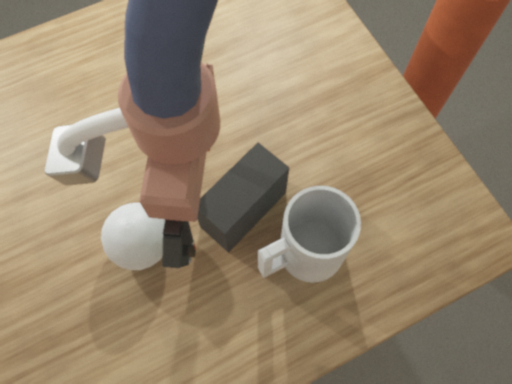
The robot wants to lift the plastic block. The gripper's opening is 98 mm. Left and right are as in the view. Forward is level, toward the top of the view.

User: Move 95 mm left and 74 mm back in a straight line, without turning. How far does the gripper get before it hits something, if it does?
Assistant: All the way
